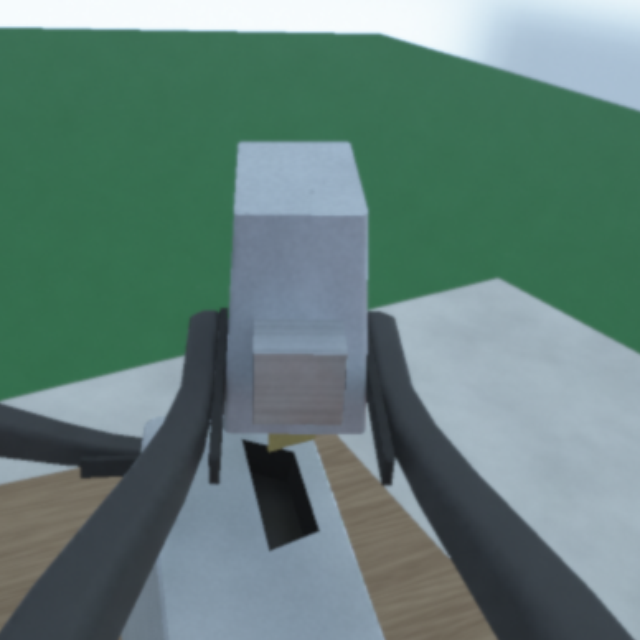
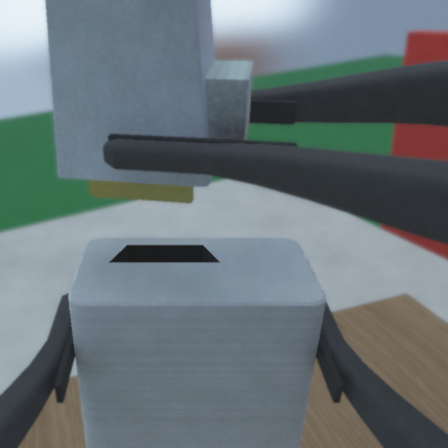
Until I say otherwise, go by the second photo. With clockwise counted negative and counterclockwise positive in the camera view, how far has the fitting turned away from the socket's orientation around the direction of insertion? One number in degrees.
-11°

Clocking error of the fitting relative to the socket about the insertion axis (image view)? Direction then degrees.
CW 11 deg

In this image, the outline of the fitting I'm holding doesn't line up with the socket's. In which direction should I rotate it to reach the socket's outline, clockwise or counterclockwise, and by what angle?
Counterclockwise, 11°.

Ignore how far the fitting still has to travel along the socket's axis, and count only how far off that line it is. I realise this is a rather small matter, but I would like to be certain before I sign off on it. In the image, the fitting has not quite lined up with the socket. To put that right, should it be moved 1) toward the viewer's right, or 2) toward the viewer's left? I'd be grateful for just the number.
1

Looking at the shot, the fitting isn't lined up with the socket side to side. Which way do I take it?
Right

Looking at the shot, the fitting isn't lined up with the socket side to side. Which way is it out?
Left

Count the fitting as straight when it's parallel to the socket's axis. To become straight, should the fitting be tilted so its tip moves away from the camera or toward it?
It should be tilted so its tip moves toward the camera.

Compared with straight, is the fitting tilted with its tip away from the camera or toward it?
It's tilted with its tip away from the camera.

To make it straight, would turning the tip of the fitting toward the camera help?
Yes

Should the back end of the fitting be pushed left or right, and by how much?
Right, 2°

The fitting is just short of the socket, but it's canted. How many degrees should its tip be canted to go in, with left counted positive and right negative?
+2°

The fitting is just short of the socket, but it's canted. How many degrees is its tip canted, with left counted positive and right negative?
-2°
